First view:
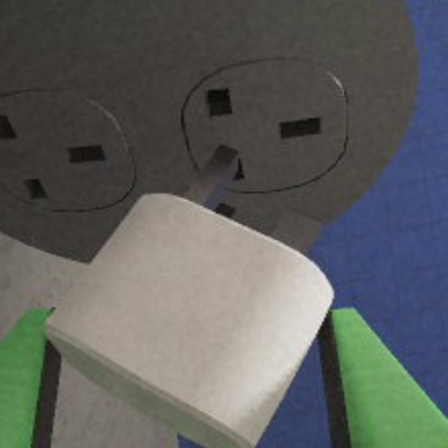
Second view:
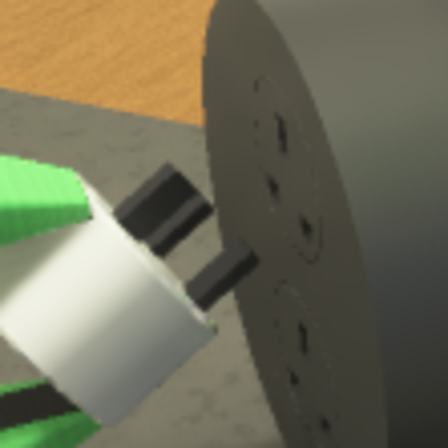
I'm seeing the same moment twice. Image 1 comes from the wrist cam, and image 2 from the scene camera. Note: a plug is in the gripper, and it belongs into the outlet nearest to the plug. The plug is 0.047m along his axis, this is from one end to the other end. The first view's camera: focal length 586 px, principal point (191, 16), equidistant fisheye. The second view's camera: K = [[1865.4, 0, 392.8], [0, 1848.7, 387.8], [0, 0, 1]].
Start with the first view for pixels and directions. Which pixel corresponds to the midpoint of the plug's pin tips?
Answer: (270, 203)
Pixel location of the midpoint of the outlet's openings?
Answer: (267, 132)
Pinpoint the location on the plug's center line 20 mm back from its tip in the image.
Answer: (223, 283)
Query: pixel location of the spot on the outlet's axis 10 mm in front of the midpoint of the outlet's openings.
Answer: (271, 165)
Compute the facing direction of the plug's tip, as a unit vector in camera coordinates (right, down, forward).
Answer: [0.51, -0.58, 0.63]
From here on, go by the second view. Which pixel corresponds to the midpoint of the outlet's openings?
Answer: (286, 169)
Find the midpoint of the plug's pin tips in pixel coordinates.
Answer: (203, 196)
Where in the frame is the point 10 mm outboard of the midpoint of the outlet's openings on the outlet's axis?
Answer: (240, 179)
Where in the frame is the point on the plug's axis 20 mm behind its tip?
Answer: (132, 261)
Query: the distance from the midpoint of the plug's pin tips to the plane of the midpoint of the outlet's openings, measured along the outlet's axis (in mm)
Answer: 19
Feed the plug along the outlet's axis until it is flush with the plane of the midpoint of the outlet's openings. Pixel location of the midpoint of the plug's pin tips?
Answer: (289, 178)
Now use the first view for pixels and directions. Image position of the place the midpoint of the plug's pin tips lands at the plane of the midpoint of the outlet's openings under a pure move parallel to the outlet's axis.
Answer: (262, 139)
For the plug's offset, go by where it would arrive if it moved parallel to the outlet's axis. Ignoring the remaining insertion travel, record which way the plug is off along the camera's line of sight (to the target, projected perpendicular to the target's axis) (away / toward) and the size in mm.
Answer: Away, 2 mm
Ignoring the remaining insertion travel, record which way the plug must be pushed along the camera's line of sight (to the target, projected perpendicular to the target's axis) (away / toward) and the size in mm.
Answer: Toward, 2 mm
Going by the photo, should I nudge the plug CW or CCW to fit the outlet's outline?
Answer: Nudge it 10.0° CCW.
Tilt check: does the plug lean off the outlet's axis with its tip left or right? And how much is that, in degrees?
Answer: 31.5 deg right
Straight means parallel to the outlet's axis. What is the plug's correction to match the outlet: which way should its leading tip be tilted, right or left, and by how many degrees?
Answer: Left, 31.5 degrees
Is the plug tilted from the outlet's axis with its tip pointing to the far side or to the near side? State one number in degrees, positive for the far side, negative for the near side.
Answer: -3.4
